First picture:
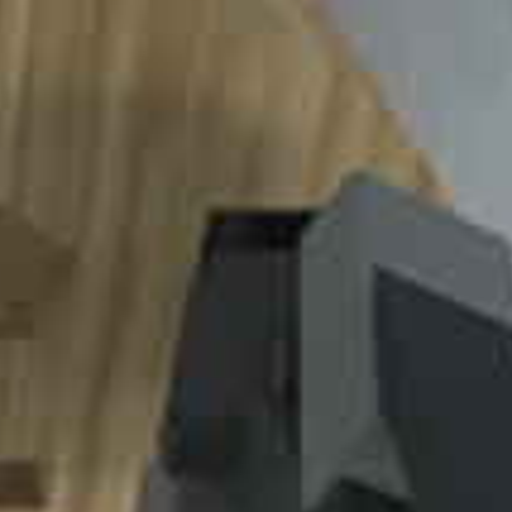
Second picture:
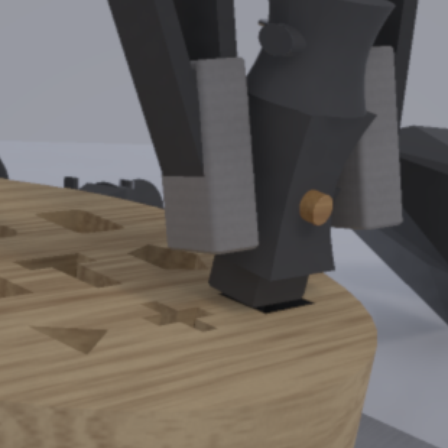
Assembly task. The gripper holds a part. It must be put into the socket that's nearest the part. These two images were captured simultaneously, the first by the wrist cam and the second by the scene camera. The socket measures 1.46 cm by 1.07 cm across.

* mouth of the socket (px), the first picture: (252, 278)
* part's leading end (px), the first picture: (244, 314)
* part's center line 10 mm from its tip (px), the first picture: (282, 383)
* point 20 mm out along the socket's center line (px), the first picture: (320, 423)
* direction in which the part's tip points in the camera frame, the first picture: [-0.34, -0.62, 0.71]
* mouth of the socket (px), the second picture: (267, 298)
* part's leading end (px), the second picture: (255, 292)
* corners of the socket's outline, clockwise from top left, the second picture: (217, 293), (269, 284), (316, 303), (265, 314)
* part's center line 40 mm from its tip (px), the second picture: (313, 61)
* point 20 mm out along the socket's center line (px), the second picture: (289, 186)
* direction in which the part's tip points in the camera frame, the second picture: [-0.22, 0.90, 0.37]
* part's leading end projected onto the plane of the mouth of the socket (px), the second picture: (254, 299)
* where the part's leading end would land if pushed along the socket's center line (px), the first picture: (240, 305)
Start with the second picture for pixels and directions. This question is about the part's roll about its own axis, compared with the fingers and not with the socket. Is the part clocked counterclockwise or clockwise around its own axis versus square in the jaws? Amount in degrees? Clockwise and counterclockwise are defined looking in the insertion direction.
counterclockwise, 15°
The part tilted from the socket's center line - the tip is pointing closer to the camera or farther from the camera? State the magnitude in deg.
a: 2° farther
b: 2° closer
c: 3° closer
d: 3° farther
a
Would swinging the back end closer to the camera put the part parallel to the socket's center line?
no
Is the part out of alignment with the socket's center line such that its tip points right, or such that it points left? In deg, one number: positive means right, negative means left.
-3
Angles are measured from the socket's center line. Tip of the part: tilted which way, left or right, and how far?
3° to the left
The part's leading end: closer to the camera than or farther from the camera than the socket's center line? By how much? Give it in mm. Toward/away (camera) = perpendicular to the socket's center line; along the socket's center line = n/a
closer, 2 mm
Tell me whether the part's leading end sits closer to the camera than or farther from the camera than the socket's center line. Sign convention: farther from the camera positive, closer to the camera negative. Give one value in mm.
-2
